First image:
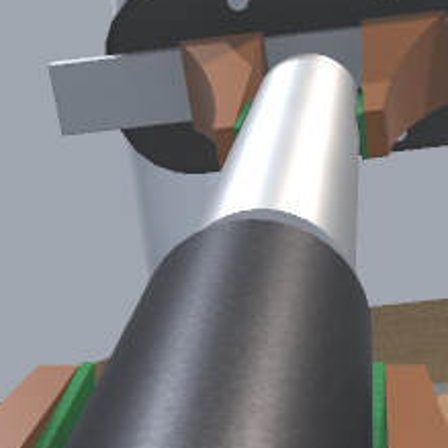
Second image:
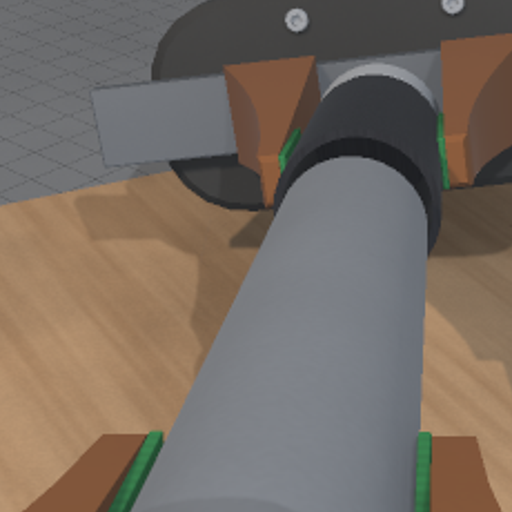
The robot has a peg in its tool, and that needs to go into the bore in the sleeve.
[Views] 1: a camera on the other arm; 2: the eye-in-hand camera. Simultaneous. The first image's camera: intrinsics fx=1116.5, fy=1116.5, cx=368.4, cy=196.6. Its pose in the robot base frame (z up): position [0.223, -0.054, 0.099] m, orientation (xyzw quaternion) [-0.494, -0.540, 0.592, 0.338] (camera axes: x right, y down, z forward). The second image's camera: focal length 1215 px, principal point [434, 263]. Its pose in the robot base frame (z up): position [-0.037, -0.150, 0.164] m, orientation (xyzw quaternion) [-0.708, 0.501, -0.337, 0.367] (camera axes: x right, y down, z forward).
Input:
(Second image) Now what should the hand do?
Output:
It's lined up and straight, so push it straight in.
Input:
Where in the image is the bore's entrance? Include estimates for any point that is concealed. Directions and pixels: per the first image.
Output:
[256, 328]
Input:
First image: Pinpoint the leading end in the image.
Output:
[264, 294]
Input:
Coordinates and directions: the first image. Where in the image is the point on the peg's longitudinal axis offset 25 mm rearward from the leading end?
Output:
[280, 225]
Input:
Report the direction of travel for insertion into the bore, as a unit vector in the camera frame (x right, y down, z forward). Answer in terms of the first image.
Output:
[0.00, 0.30, -0.96]
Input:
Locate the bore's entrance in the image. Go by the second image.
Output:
[357, 211]
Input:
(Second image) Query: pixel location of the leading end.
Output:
[352, 230]
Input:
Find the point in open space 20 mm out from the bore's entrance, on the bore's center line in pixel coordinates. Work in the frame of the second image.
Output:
[347, 251]
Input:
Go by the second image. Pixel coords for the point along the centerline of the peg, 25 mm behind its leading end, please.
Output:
[338, 287]
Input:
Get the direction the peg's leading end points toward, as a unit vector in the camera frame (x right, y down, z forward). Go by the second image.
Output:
[0.01, -0.30, 0.95]
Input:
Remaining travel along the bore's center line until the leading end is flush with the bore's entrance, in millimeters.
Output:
9.7 mm
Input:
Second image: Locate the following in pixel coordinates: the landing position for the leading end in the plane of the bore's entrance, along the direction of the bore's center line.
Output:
[357, 211]
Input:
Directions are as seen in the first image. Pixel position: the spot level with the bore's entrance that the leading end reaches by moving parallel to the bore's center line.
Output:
[256, 328]
